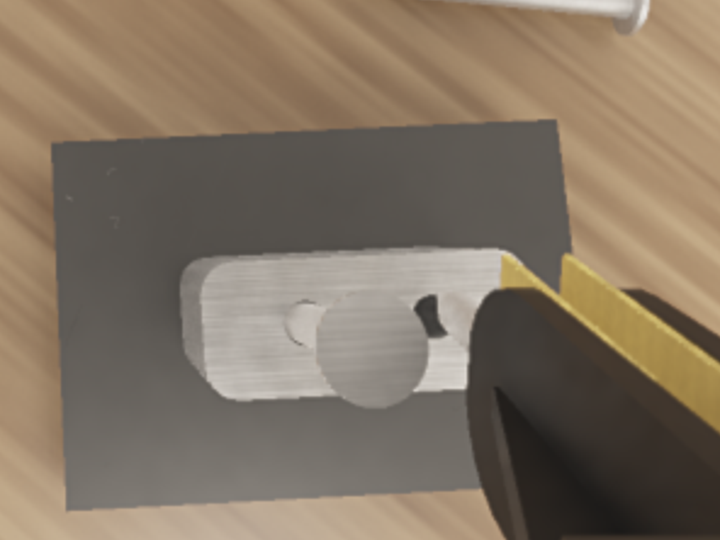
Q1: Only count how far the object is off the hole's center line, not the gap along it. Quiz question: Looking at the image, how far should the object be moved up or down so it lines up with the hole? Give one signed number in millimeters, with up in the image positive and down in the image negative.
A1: -3.2 mm
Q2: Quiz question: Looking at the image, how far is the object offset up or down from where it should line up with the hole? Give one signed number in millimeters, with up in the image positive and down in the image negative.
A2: +3.2 mm
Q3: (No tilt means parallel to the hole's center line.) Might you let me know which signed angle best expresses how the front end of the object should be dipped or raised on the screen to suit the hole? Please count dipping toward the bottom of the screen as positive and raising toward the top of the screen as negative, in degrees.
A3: +15°
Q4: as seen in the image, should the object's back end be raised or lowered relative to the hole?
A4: it should be raised.
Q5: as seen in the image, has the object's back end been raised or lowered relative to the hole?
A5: it's been lowered.
